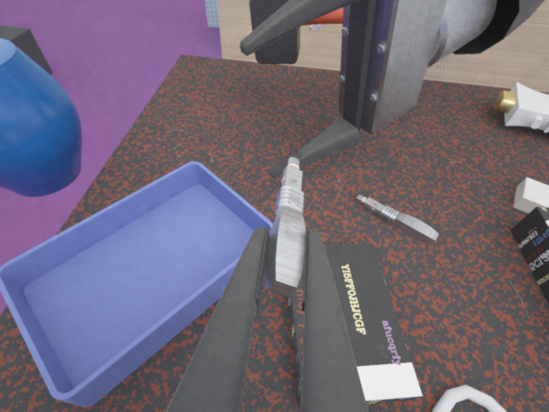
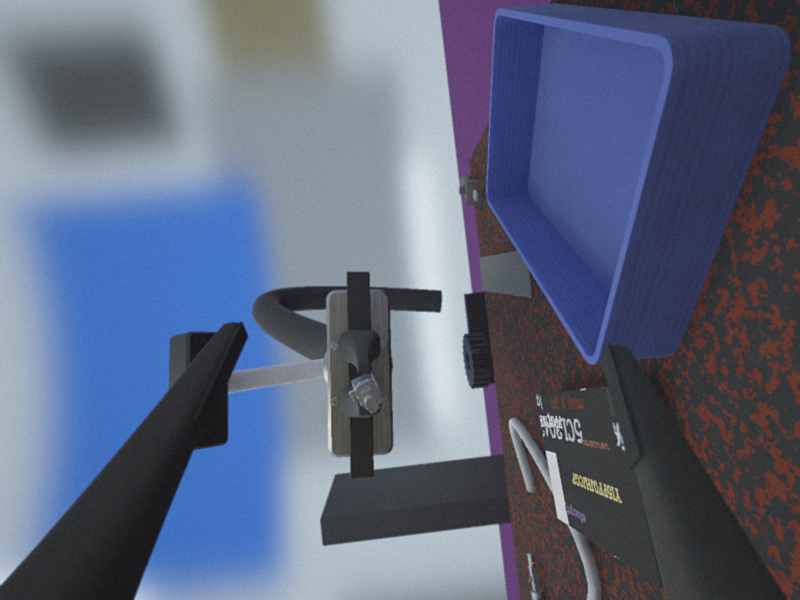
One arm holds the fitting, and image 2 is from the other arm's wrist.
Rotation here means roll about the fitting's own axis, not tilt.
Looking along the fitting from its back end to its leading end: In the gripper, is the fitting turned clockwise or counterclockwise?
clockwise
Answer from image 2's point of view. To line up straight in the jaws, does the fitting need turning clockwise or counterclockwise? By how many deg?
clockwise, 26°
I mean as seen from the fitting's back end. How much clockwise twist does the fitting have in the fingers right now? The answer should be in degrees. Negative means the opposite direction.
26
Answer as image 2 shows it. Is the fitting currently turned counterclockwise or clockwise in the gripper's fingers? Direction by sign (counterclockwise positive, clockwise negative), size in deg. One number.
26
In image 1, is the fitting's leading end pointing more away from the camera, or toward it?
away
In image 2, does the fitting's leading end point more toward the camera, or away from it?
toward
